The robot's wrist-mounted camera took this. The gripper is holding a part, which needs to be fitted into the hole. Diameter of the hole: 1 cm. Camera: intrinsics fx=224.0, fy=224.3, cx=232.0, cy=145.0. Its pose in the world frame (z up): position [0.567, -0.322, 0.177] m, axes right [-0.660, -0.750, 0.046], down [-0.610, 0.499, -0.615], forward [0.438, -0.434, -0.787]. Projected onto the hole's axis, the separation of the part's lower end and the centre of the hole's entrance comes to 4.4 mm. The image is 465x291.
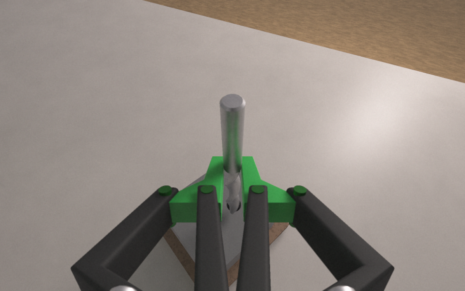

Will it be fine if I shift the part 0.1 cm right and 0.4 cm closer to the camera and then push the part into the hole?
No. That move goes the wrong way. Swing the part's upper end 3° right, pivoting on its bottom. Shift the part 0.1 cm right and 0.4 cm farther from the camera. Then slide it straight in.
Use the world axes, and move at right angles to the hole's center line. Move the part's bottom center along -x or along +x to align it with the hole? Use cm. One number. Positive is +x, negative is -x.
+0.2
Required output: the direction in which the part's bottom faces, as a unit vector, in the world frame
[-0.02, -0.04, -1.00]
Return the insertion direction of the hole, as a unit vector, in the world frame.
[0.00, 0.00, -1.00]
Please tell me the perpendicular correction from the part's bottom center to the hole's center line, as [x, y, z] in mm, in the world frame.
[2.4, -3.6, 0.0]
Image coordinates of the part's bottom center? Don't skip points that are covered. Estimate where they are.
x=232, y=207
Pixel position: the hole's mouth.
x=233, y=204
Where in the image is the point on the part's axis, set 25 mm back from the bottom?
x=232, y=190
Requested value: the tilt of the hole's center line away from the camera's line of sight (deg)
23
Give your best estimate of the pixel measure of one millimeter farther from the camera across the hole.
1.4
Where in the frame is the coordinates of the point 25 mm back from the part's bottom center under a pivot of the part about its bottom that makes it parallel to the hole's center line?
x=234, y=190
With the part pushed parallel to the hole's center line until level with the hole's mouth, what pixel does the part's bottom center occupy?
x=232, y=210
